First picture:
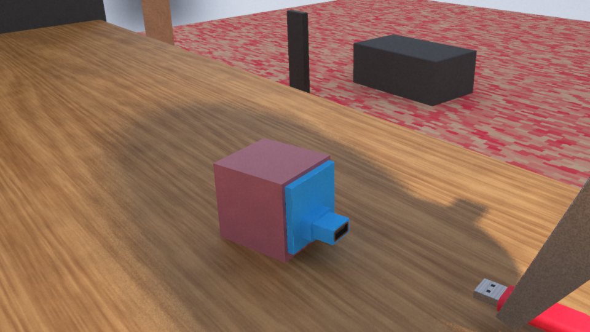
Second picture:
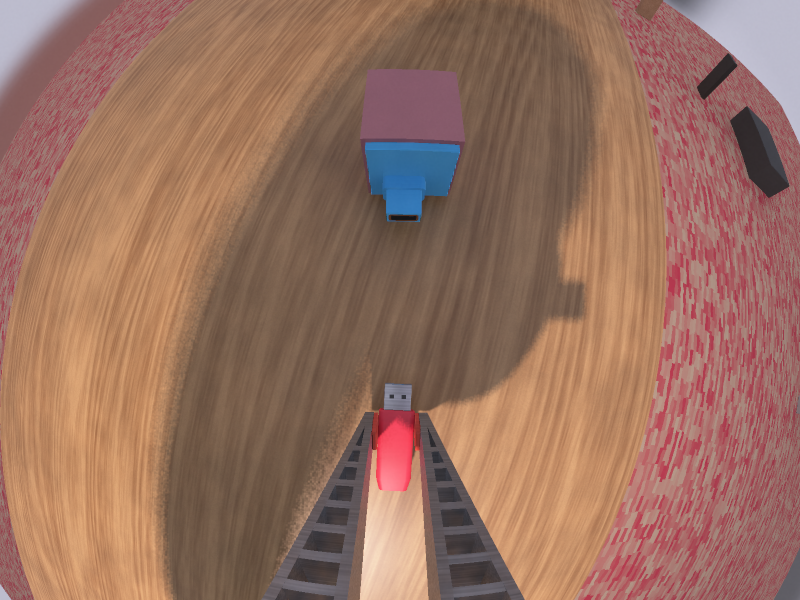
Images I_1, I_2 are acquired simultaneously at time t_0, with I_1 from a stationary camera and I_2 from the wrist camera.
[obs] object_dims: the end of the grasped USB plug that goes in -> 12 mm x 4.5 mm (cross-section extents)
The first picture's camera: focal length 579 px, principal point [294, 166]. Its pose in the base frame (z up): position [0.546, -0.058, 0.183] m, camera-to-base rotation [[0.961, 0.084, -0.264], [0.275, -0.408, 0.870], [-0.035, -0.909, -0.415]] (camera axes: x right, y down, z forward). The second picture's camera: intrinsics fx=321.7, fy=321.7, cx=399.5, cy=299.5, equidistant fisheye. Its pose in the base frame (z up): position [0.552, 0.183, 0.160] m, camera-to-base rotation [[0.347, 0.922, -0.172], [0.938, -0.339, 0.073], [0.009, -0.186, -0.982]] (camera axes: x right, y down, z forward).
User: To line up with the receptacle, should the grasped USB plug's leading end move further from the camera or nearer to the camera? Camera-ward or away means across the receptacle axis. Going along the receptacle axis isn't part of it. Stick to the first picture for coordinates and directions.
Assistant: nearer

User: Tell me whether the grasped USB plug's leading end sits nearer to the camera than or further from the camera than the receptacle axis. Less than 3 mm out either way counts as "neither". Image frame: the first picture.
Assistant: neither

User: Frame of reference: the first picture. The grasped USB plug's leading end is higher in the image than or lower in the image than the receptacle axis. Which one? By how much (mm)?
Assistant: 4.1 mm lower

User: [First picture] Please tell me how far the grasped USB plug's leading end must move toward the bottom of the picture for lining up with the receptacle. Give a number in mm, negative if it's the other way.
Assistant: -4.1

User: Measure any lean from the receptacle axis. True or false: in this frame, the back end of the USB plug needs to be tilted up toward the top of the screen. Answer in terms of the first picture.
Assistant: True

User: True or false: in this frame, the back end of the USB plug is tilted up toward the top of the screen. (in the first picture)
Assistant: False

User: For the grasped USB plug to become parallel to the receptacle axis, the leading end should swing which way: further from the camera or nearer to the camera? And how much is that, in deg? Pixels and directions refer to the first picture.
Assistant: 1° nearer

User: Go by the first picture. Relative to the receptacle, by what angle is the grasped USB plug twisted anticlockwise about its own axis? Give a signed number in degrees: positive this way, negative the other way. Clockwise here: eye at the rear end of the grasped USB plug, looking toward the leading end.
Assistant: 0

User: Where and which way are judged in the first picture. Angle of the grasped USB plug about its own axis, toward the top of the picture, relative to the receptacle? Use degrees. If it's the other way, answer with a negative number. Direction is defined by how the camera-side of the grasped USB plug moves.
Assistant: 0

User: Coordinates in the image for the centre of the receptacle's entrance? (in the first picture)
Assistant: [341, 231]

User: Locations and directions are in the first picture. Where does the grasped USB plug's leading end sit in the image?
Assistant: [478, 287]

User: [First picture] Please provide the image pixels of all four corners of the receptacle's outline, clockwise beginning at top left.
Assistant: [335, 232], [347, 223], [347, 230], [335, 240]

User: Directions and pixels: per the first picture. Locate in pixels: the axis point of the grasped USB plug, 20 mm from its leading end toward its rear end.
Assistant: [520, 304]

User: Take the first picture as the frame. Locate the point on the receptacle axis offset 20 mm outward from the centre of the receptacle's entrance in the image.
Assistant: [373, 242]

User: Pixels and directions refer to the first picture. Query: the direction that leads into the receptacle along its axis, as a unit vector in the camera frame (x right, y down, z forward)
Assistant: [-0.80, -0.23, 0.56]

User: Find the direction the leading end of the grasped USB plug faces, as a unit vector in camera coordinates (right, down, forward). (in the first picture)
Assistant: [-0.77, -0.26, 0.58]

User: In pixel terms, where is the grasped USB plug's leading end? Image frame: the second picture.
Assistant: [398, 383]

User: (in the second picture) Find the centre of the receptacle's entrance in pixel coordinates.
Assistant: [403, 217]

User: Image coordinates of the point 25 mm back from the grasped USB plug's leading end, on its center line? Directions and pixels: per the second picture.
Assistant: [395, 437]

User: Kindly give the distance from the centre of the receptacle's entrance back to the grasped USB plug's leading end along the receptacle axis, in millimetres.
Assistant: 77.6

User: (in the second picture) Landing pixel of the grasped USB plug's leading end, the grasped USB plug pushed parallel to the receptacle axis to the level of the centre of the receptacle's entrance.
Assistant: [400, 221]

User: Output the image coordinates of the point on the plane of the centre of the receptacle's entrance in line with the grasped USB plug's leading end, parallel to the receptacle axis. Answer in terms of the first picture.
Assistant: [340, 239]

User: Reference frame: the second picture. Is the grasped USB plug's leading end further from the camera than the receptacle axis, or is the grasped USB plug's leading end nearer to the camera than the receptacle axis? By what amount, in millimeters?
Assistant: 4.0 mm further
